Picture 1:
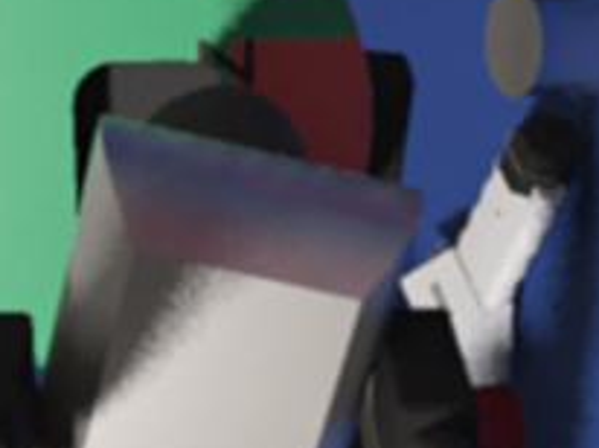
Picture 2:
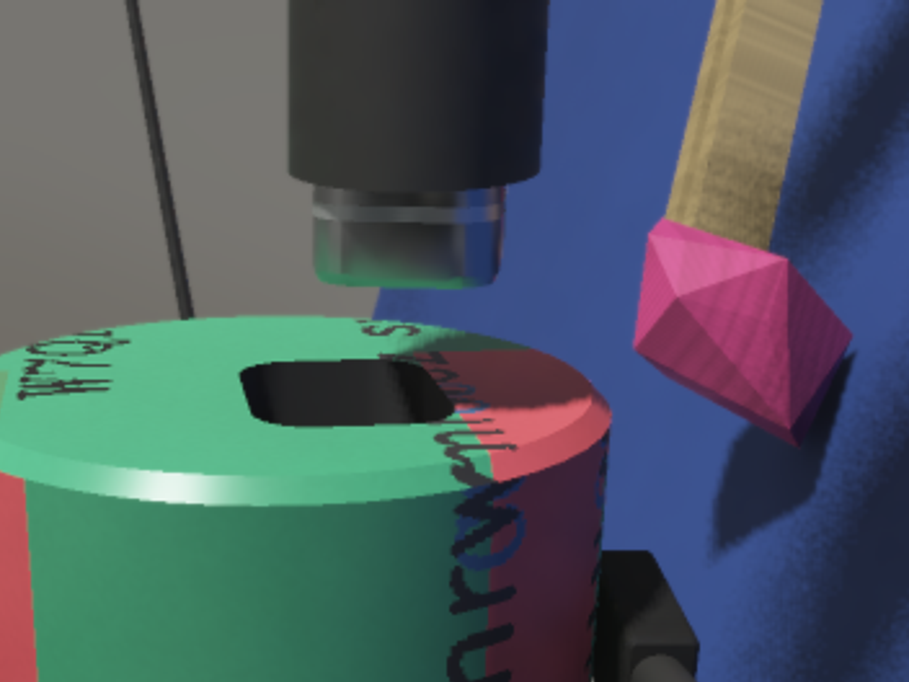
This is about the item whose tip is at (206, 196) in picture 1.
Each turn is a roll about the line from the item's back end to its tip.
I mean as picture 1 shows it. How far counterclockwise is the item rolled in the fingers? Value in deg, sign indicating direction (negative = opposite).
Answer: -14

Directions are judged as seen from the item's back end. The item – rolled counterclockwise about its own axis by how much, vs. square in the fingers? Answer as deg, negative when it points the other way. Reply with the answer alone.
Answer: -14

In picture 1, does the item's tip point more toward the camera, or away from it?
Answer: away

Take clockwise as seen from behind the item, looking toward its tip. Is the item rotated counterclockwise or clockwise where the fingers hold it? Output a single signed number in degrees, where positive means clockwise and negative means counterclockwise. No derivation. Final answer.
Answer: 14
